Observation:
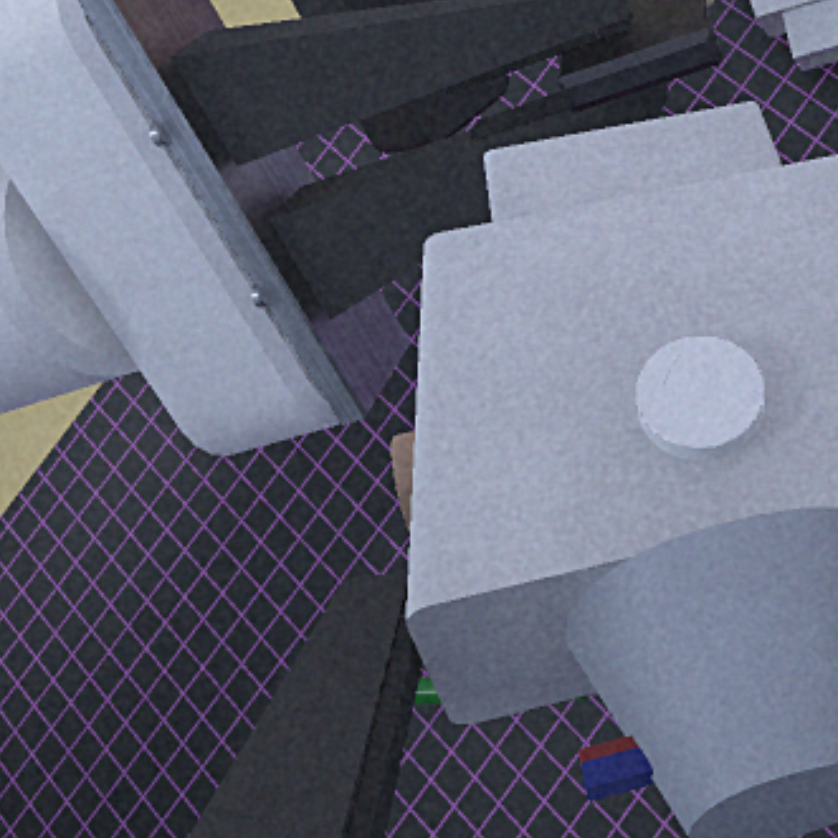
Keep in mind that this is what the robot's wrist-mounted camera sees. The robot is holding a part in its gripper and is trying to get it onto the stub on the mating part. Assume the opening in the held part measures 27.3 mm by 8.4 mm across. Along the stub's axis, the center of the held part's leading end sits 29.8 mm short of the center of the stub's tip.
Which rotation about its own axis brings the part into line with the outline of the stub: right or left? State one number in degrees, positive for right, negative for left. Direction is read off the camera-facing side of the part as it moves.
-13
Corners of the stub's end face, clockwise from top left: (564, 86), (706, 38), (715, 62), (574, 109)
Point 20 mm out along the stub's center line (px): (642, 122)
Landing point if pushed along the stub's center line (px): (625, 90)
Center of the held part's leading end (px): (627, 168)
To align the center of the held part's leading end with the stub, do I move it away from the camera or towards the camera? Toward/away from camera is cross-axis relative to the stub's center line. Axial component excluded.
Towards
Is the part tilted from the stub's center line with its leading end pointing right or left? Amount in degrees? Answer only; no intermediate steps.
Left, 9°
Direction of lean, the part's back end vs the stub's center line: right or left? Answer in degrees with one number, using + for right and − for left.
9
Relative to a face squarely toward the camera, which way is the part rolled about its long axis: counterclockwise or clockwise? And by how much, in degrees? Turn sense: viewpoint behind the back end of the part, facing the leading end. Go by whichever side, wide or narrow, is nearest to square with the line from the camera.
Clockwise, 6°
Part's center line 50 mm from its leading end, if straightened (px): (630, 393)
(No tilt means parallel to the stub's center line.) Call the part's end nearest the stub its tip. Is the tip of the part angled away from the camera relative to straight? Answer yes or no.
no
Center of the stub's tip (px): (640, 74)
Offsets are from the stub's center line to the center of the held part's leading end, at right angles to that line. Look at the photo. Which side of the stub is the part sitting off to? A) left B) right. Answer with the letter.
A
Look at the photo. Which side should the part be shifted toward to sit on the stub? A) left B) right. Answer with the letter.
B
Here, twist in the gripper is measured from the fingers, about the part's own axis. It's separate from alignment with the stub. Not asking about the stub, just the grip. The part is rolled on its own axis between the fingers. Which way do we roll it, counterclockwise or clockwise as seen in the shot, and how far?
Clockwise, 3°
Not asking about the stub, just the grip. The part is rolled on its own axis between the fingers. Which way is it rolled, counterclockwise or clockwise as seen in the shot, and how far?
Counterclockwise, 3°
